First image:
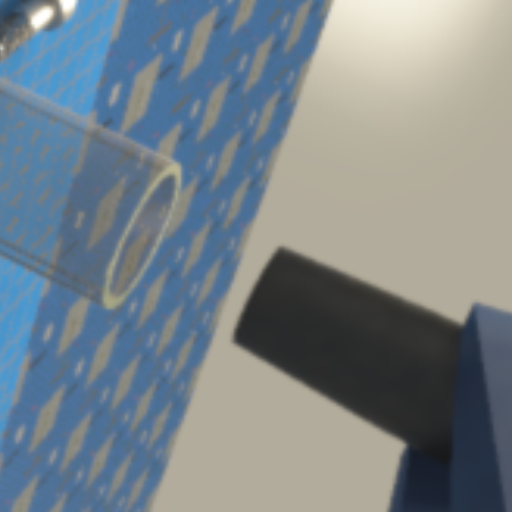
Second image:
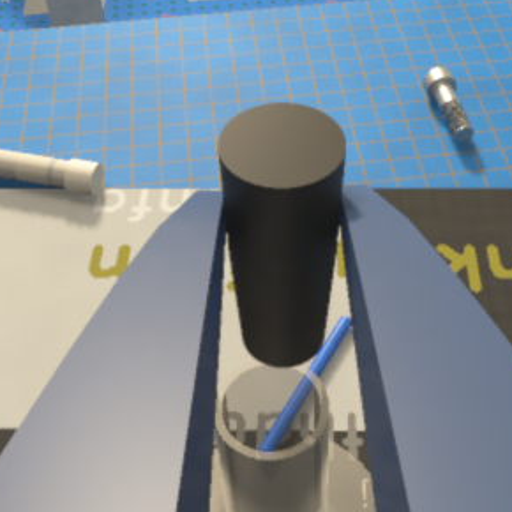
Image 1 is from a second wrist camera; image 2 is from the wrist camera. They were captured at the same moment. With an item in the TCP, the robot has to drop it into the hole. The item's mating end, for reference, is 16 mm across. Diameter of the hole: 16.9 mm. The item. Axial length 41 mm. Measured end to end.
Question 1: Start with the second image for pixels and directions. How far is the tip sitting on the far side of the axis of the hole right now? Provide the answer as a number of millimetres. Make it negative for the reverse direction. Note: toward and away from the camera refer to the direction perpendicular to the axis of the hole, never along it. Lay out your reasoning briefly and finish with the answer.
The second image: tip at [283, 333], hole at [271, 406]
The first image: tip at [257, 294], hole at [143, 236]
Let g be the gap along the axis, d the offset away from the second image's camera, and s the offset to the right in the second image
s ≈ 2.6 mm
In the second image it looks 11.3 mm out along the axis: 0.53 g + 0.85 d - 0.01 s = 11.3
In the first image it looks 15.7 mm out along the axis: 0.98 g + 0.19 d + 0.11 s = 15.7
Solving: g = 15.0 mm, d = 4.0 mm
Final answer: 4.0

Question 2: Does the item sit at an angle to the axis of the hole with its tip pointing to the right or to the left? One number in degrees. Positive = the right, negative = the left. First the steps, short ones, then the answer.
Tip at [283, 333]
30 mm back along its center line: [282, 201]
If it were straight, that would be at [278, 203]
The difference has a component of 4.0 px to the right
At about 7.18 px/mm, that's 4.0 / 7.18 = 0.6 mm
Its rear end leans asin(0.6 / 30) = 1° that way, so its tip points to the left
Final answer: -1

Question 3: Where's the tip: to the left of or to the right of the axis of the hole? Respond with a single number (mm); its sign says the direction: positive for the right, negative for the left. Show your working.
Tip at [283, 333], hole at [271, 406]
Gap along the axis ≈ 15.0 mm
Pushed straight in, it lands at [285, 385]
Its miss has a component of 15.1 px to the right
Scale that way ≈ 5.86 px/mm
Offset = 15.1 / 5.86 = 2.6 mm
Final answer: 2.6

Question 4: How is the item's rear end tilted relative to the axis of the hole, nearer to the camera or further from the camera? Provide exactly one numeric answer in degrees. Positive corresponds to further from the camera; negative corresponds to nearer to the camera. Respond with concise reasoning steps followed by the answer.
Tip at [283, 333]
30 mm back along its center line: [282, 201]
If it were straight, that would be at [278, 203]
The difference has a component of 1.1 px further from the camera
At about 5.14 px/mm, that's 1.1 / 5.14 = 0.2 mm
Its rear end leans asin(0.2 / 30) = 0° that way
Final answer: 0

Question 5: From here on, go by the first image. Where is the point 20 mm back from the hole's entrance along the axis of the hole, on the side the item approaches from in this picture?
[289, 308]

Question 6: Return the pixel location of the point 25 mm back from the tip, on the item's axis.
[438, 386]

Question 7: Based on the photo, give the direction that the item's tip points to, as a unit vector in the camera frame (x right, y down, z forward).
[-0.89, -0.45, 0.10]

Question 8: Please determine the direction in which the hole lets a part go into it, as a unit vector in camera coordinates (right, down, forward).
[-0.89, -0.44, 0.12]

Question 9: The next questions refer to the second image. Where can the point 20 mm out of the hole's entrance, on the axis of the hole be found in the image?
[267, 335]

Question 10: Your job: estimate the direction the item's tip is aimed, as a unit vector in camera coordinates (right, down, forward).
[0.00, 0.74, 0.68]

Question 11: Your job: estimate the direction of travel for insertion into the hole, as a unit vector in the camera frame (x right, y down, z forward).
[0.02, 0.73, 0.68]

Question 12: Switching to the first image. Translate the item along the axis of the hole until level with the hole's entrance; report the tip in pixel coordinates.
[150, 241]
